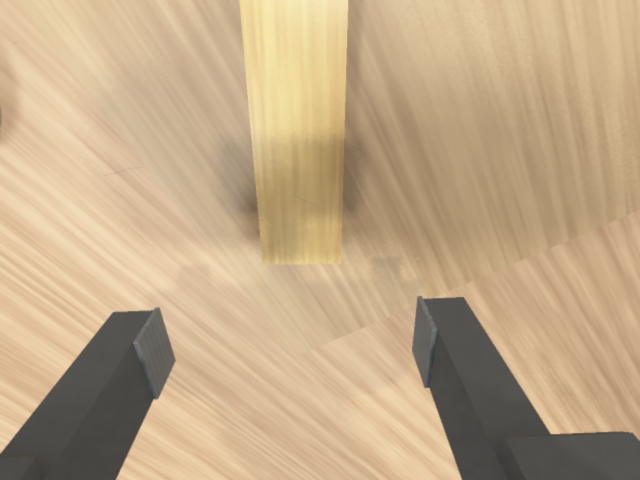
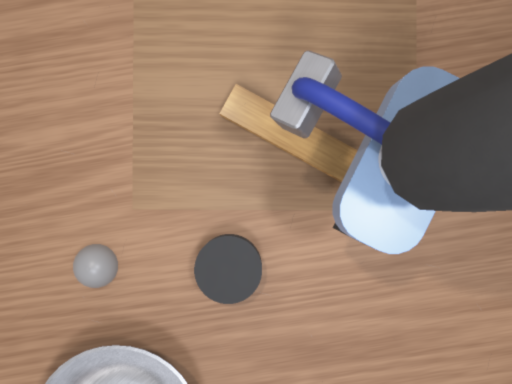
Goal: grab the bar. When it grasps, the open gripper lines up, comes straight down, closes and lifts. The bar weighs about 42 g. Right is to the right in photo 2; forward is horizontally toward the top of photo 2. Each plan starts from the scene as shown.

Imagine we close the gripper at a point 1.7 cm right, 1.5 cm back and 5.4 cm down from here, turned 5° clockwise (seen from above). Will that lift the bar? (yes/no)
no

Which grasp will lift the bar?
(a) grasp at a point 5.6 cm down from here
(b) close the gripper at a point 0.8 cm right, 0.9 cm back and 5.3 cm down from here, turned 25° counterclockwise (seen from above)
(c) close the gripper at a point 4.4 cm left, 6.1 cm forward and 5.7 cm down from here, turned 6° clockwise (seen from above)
(a)

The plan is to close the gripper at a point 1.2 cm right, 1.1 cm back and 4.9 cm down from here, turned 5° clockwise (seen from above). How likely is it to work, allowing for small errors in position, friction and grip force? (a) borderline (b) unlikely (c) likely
a
